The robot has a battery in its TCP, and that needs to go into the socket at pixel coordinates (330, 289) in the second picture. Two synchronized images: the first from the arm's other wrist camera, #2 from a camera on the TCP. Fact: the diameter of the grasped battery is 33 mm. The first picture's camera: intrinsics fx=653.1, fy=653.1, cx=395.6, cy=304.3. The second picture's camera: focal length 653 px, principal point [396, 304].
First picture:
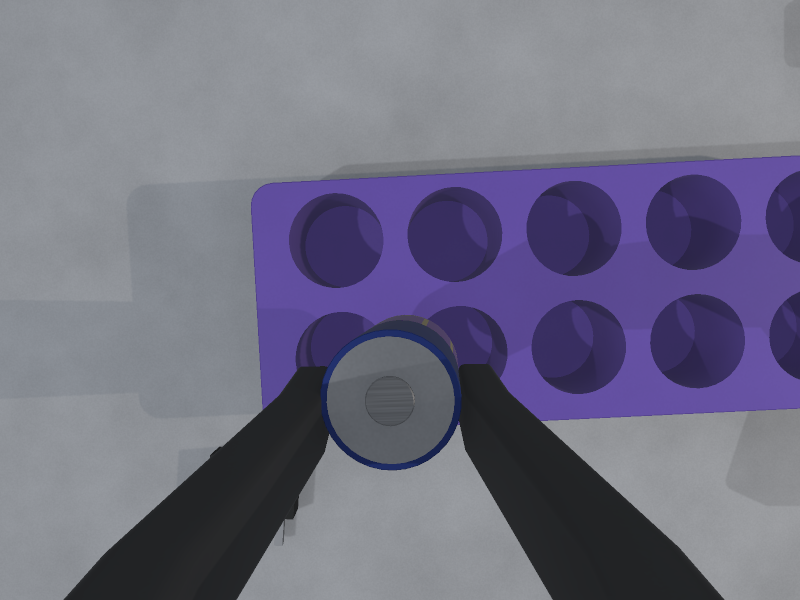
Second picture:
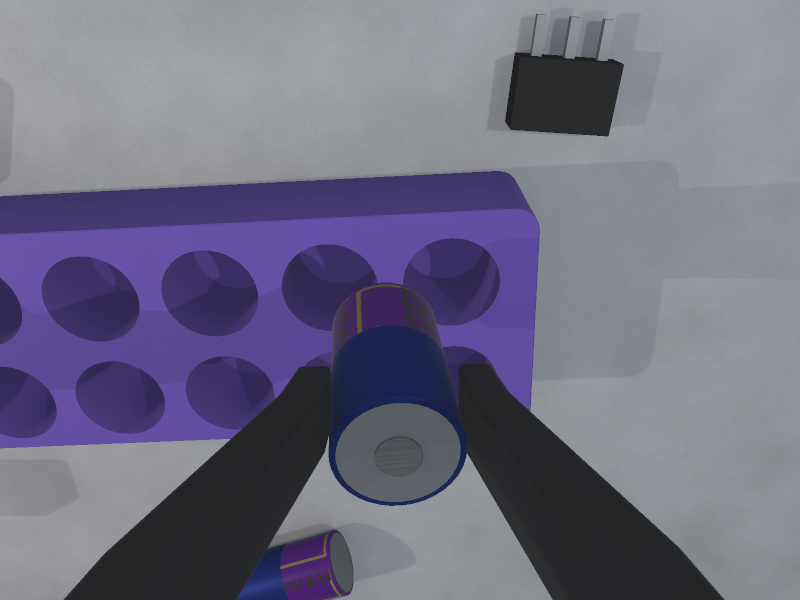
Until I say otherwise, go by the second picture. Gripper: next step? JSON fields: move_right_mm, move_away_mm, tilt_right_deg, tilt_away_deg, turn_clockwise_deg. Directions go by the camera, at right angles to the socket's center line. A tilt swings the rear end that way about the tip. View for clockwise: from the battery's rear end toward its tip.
{"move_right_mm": -19.8, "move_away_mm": 3.4, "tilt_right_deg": -4, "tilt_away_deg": 1, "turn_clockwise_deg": 0}
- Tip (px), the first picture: [406, 365]
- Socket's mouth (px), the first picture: [460, 353]
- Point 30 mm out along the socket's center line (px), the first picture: [468, 363]
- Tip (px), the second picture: [384, 328]
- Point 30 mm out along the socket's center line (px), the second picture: [321, 330]
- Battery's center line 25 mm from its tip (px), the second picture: [389, 371]
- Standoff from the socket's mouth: 30 mm
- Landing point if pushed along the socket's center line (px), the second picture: [385, 287]
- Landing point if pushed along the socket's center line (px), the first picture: [406, 354]
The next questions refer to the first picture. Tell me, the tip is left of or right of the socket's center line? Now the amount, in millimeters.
20 mm left
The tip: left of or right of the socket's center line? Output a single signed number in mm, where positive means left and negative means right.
20
